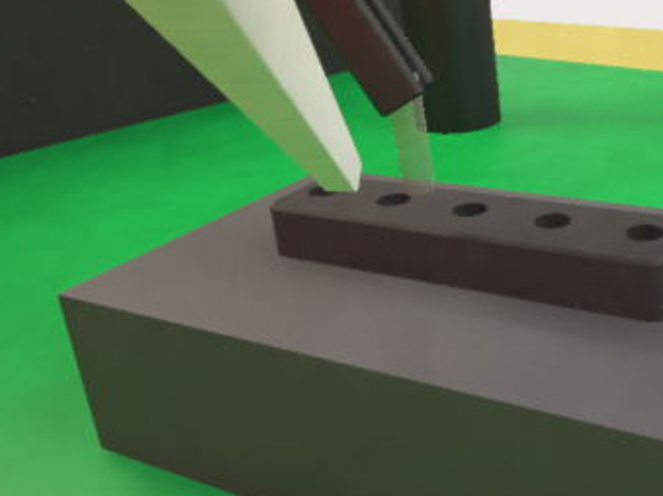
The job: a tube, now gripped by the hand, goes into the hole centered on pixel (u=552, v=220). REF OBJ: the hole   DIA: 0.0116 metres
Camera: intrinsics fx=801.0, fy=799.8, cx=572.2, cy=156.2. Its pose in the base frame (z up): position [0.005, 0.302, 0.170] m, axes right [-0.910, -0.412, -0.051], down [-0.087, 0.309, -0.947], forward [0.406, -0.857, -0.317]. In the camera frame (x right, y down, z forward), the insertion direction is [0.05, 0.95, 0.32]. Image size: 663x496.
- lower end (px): (420, 190)
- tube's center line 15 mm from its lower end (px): (412, 142)
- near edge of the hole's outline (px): (554, 228)
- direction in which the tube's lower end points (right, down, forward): [0.10, 0.95, 0.29]
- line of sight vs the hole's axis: 67°
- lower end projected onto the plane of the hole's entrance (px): (424, 228)
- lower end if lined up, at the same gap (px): (550, 183)
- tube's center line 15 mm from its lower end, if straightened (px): (414, 142)
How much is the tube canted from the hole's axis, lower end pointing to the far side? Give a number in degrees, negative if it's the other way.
-2
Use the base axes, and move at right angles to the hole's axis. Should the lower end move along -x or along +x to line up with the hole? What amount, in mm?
34.6 mm -x
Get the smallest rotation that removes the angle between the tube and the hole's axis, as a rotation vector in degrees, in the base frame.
[0, -3, 0]
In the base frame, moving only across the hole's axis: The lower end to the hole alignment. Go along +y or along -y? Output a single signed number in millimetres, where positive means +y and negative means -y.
-16.9
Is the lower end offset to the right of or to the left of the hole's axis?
left
